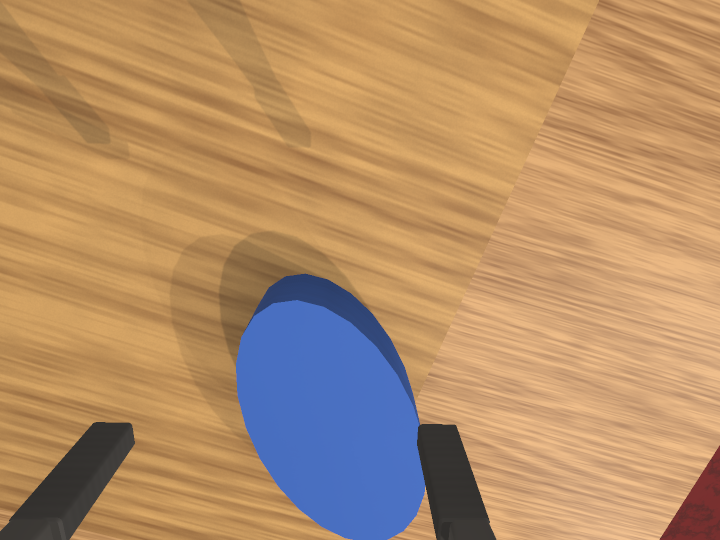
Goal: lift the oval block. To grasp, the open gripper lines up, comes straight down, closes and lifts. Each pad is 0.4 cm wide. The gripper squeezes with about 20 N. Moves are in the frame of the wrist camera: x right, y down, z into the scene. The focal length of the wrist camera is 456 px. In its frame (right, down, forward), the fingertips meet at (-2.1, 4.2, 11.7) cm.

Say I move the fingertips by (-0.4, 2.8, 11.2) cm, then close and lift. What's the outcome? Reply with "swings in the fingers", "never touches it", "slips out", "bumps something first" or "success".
bumps something first

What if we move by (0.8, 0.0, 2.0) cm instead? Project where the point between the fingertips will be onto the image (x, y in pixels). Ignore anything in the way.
(315, 409)

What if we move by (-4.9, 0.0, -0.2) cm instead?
(78, 437)
